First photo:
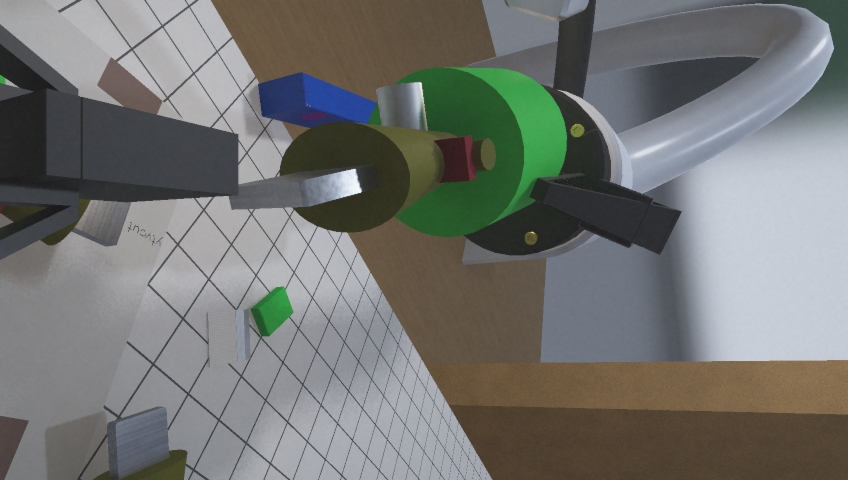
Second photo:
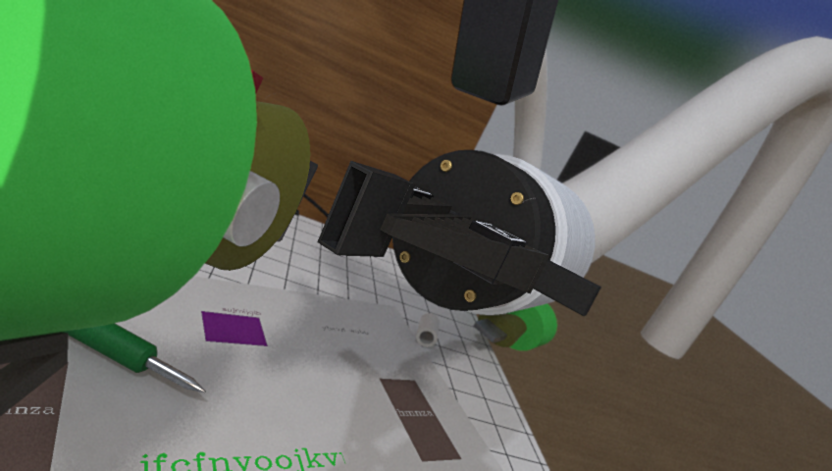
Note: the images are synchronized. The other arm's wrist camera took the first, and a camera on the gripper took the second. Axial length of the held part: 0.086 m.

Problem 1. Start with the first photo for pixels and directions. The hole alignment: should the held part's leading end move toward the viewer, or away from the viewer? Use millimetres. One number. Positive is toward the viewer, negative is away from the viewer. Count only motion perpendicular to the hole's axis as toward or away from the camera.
0.5
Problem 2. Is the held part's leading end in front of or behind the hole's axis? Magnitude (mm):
0.5 mm behind
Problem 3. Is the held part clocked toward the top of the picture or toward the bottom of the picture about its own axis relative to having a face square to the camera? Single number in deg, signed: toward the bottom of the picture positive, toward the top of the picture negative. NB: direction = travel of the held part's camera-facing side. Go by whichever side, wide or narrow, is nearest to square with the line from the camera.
6
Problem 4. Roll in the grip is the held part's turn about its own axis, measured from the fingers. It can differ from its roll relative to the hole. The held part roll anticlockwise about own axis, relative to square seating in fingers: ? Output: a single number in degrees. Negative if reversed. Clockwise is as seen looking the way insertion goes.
-26
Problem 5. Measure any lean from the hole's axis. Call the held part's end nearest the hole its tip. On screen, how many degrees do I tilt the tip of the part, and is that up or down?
16°, up
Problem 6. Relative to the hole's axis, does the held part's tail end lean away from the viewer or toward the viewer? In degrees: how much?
5° toward
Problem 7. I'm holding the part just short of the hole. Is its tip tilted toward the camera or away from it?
Away from the camera.
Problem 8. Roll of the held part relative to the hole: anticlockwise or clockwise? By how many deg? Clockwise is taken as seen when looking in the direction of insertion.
0°
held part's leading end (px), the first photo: (262, 196)
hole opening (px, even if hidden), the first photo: (180, 171)
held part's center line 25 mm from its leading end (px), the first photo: (355, 174)
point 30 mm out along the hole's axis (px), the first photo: (313, 189)
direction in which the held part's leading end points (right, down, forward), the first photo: [-0.57, 0.26, -0.78]
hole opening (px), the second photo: (343, 207)
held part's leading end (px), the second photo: (292, 199)
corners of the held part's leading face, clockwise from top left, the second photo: (303, 159), (318, 166), (282, 239), (268, 232)
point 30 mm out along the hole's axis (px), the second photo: (260, 193)
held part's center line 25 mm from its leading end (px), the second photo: (236, 184)
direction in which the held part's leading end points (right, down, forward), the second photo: [0.22, 0.05, 0.97]
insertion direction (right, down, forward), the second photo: [0.49, 0.05, 0.87]
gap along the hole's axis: 17.2 mm
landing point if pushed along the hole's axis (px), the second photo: (336, 207)
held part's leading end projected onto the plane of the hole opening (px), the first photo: (176, 187)
